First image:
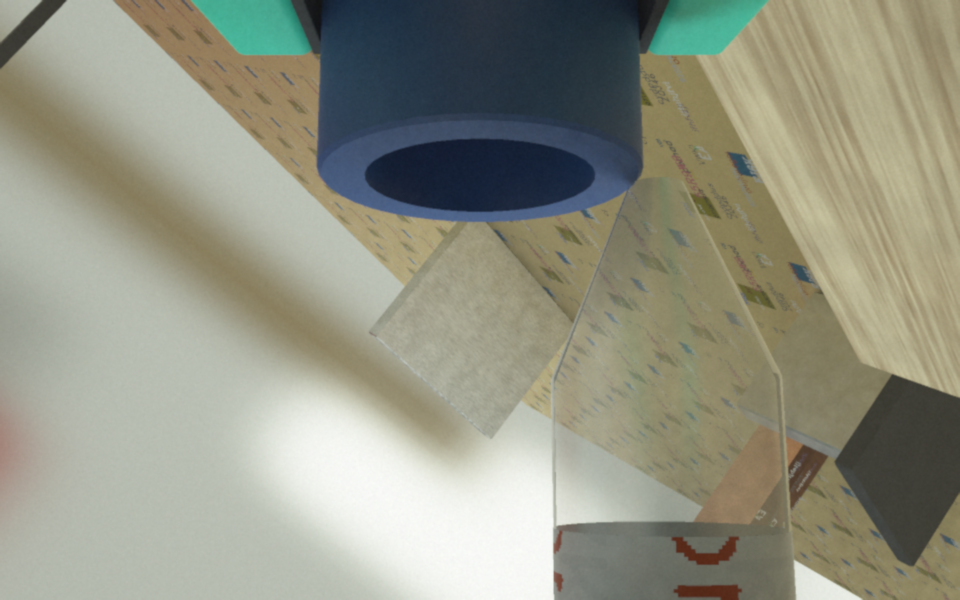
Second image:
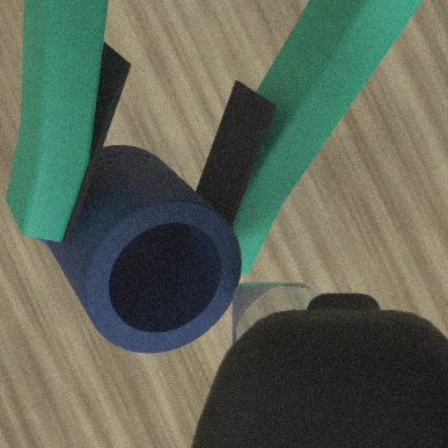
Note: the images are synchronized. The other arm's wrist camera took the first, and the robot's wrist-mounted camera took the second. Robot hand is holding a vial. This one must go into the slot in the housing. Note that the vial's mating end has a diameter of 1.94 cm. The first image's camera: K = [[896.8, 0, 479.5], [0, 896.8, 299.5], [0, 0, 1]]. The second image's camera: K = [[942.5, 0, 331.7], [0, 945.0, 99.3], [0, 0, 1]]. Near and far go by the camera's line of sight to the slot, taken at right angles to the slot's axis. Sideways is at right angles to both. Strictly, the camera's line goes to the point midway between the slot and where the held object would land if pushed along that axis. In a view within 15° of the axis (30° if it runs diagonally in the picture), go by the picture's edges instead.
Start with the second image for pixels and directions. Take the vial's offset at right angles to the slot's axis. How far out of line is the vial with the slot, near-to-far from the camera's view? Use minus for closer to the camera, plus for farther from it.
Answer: +13.3 mm

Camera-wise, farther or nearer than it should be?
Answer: Farther

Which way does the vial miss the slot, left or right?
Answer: right

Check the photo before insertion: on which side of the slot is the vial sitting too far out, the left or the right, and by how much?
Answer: The right, 8.5 mm
